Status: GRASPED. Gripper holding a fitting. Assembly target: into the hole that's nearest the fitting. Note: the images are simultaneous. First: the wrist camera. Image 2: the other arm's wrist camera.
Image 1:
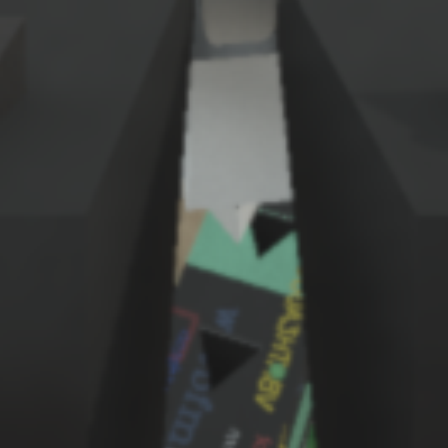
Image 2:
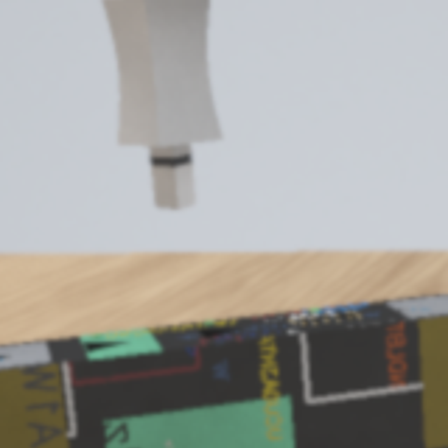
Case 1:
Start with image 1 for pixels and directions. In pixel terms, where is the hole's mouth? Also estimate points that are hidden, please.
[223, 354]

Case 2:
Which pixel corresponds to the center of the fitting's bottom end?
[234, 217]

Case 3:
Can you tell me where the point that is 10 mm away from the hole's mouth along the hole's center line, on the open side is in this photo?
[223, 312]

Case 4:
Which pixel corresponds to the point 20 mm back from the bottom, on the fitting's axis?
[233, 112]

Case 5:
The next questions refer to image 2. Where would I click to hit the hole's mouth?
[216, 331]

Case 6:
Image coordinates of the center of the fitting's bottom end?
[176, 207]

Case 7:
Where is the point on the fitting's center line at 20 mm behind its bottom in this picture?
[165, 92]

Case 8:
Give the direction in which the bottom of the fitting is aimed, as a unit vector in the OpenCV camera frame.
[0.05, 0.96, 0.27]

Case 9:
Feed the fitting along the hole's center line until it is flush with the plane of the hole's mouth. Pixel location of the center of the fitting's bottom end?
[189, 335]

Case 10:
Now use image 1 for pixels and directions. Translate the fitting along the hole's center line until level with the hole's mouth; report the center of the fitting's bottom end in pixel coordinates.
[234, 321]

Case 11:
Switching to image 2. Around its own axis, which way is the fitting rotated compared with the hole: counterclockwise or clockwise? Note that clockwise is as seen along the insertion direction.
Counterclockwise

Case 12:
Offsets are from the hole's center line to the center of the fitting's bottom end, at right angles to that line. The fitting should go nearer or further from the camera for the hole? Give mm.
Further, 1 mm.

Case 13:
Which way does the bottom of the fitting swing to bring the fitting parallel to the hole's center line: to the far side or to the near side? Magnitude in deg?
0°
